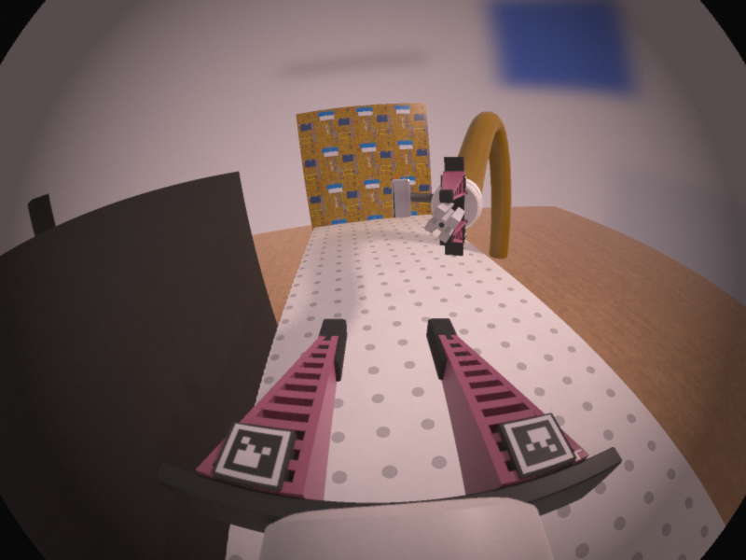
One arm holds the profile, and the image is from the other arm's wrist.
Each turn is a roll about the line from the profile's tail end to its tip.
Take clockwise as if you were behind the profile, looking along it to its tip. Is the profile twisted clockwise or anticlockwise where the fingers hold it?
Anticlockwise
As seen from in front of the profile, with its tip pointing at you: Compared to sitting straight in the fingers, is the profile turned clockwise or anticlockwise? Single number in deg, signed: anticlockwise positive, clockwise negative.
-32.0
